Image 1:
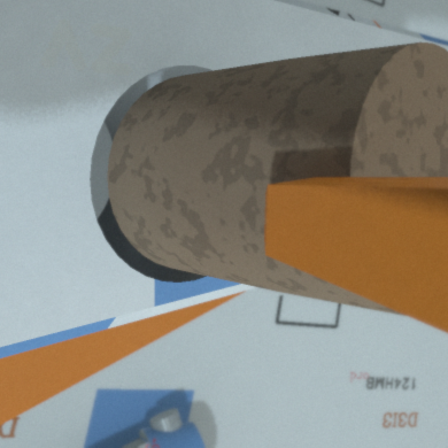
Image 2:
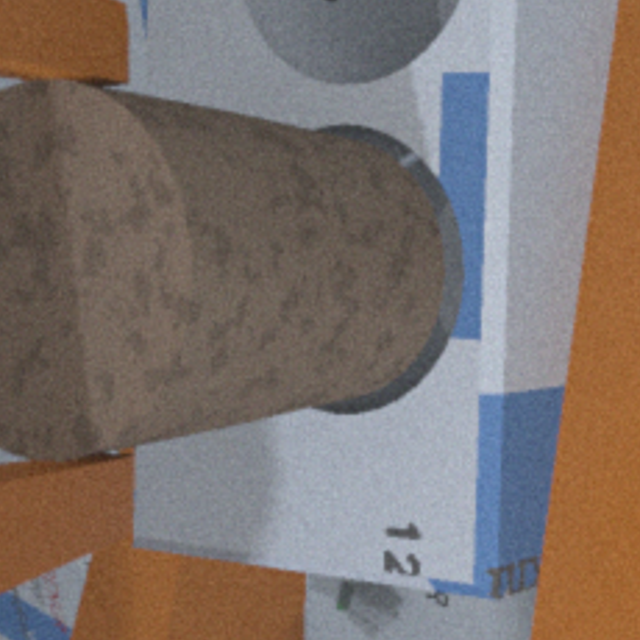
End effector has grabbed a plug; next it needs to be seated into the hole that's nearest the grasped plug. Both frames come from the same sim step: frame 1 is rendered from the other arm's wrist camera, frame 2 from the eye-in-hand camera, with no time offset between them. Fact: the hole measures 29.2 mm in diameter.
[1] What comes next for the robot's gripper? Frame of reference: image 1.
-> It's lined up and straight, so push it straight in.
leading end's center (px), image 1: (198, 171)
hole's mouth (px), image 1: (194, 173)
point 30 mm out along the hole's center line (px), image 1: (379, 178)
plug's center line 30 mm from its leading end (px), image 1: (384, 176)
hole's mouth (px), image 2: (341, 269)
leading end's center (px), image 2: (335, 268)
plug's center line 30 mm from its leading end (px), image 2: (105, 269)
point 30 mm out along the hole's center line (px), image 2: (113, 271)
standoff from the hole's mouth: 0.7 mm
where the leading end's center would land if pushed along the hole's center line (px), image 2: (339, 268)
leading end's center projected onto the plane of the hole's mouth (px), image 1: (195, 171)
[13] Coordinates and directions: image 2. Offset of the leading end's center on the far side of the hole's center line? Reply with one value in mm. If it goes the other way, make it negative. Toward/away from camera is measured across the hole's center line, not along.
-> 0.2
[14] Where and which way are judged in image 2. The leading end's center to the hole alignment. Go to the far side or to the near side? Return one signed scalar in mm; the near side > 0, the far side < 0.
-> 0.2
